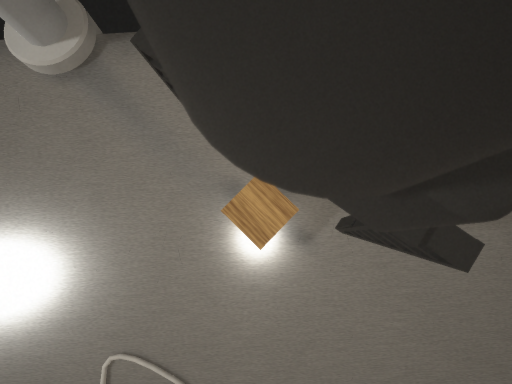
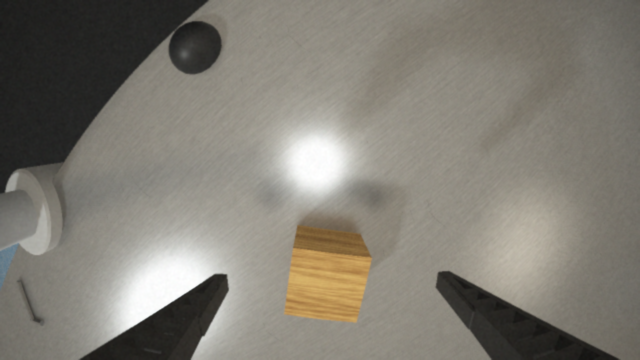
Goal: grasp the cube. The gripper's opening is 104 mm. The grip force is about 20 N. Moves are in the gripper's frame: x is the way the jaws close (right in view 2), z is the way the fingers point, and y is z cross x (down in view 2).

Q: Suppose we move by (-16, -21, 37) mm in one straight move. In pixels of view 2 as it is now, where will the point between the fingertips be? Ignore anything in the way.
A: (303, 222)

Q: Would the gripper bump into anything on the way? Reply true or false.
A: false

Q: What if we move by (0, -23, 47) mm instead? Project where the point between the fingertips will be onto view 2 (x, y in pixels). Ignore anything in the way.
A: (330, 215)

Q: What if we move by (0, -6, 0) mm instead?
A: (335, 274)

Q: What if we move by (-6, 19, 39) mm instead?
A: (321, 282)

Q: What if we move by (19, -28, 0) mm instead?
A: (377, 229)

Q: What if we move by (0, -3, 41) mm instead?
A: (330, 250)

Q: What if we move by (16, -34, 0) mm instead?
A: (370, 217)

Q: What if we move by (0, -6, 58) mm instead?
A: (329, 235)

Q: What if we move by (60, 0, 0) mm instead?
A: (449, 278)
